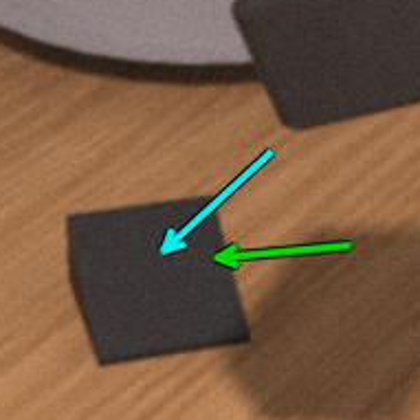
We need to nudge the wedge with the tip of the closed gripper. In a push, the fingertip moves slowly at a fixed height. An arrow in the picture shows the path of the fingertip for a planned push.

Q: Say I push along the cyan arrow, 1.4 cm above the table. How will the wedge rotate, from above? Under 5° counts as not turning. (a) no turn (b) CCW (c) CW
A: c
